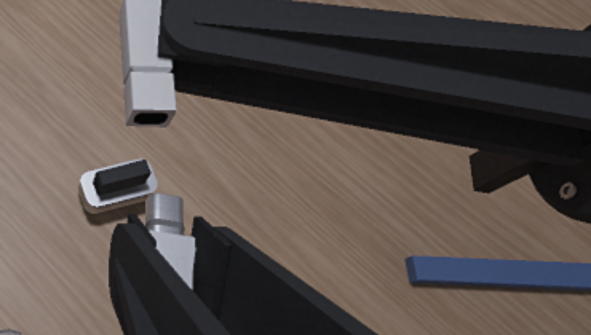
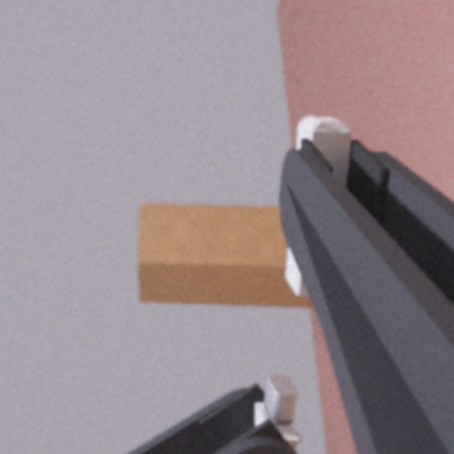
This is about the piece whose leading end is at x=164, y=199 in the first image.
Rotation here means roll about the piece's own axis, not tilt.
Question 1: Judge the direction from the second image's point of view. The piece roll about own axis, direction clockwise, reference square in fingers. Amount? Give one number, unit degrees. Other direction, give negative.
-6
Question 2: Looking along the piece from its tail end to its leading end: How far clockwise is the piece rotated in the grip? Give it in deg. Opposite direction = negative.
6
